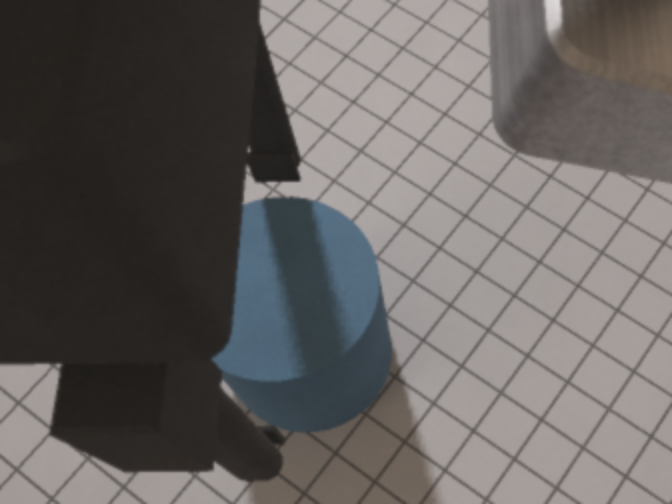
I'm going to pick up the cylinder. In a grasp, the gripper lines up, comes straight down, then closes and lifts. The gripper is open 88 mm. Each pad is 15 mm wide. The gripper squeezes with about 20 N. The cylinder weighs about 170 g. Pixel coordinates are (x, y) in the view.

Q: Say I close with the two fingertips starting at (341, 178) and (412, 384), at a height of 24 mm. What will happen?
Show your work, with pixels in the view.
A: Way in: clear.
The fingers overlap it by 38 mm from their tips.
They only catch its edge, so the first finger pushes it aside.
Answer: A finger catches its edge, and pushes it aside.
